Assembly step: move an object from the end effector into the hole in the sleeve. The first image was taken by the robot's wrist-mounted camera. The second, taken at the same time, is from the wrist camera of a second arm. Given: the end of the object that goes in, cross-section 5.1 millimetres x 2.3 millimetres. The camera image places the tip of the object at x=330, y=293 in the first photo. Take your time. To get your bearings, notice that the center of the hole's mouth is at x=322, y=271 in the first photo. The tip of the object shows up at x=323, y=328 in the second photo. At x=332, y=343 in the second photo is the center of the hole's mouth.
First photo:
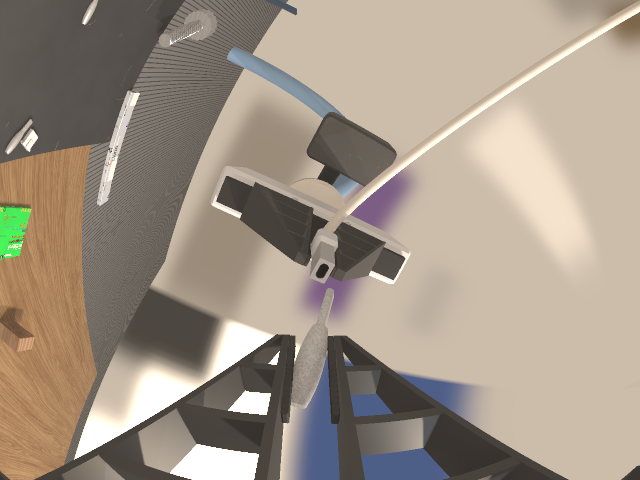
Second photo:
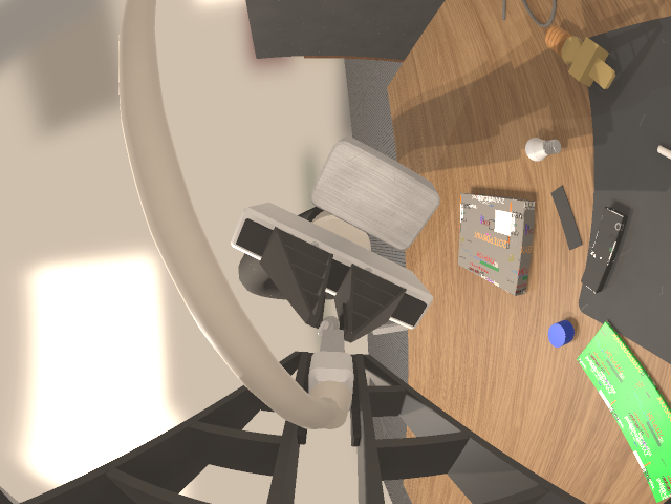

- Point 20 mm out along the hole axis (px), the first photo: x=320, y=309
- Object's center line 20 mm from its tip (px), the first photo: x=312, y=352
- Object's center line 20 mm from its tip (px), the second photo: x=329, y=325
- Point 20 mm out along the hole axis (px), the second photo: x=333, y=317
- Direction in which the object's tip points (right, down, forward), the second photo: [-0.07, -0.22, -0.97]
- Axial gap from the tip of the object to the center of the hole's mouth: 10.5 mm
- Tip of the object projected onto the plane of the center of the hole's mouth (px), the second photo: x=321, y=343
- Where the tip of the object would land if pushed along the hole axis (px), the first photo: x=330, y=275
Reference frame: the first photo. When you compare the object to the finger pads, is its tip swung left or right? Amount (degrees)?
14 degrees right
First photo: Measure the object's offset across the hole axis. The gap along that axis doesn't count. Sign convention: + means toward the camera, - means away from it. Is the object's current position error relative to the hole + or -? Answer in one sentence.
The error is -.
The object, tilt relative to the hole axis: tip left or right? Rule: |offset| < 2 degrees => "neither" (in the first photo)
Right
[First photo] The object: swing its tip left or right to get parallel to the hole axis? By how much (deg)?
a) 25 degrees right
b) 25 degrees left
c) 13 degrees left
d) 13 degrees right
c
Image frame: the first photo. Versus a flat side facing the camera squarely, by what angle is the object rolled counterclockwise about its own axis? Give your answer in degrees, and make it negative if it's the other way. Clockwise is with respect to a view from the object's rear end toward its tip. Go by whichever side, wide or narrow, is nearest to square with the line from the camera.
+9
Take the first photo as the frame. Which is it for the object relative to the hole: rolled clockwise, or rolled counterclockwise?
Counterclockwise
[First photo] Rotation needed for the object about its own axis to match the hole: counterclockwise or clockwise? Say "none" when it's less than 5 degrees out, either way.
Clockwise
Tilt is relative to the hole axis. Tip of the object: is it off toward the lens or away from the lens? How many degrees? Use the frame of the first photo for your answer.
Toward the lens, 17°
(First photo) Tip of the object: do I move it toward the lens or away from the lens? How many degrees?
Away from the lens, 17°
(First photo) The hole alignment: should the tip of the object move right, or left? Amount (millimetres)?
2.6 mm left
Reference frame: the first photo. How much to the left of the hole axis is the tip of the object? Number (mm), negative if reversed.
-2.6
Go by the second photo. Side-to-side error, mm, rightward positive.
-3.0 mm
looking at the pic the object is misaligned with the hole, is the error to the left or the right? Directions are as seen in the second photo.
to the left
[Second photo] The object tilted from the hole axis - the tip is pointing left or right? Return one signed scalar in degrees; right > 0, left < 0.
-5
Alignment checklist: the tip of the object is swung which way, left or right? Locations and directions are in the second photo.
left
